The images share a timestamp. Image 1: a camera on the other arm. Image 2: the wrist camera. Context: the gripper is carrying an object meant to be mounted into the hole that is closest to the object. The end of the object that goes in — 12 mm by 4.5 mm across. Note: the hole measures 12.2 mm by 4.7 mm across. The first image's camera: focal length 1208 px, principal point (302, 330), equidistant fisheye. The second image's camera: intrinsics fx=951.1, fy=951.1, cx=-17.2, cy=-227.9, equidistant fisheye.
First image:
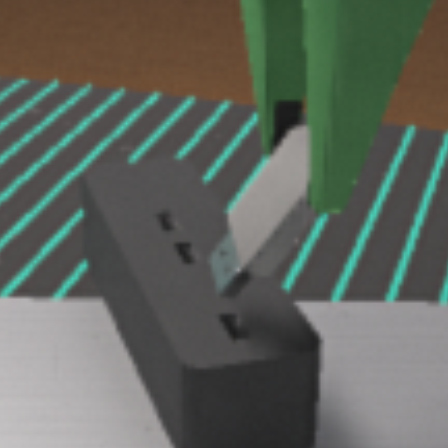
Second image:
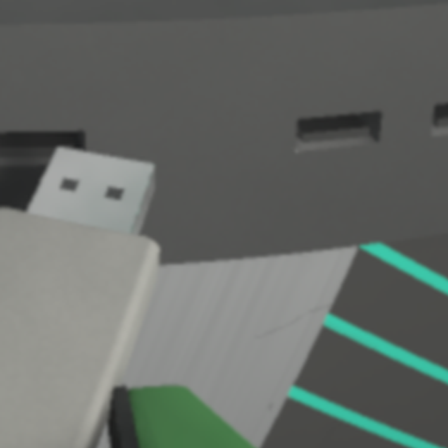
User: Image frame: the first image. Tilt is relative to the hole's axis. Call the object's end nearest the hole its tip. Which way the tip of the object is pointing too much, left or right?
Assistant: It points too much to the left.
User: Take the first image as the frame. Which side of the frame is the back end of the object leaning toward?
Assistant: Right
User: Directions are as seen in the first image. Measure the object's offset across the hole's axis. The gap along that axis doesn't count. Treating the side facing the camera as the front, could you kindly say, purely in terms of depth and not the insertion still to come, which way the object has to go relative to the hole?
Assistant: Toward the front
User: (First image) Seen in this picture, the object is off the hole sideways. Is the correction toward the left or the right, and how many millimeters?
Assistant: Toward the right, 3.4 mm
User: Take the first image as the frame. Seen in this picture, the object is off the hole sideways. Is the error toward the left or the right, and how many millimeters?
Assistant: Toward the left, 3.4 mm
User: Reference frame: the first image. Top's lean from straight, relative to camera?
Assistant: 14° toward the camera.
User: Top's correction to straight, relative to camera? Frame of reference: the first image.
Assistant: 14° away from the camera.
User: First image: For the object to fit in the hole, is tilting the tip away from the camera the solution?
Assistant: No
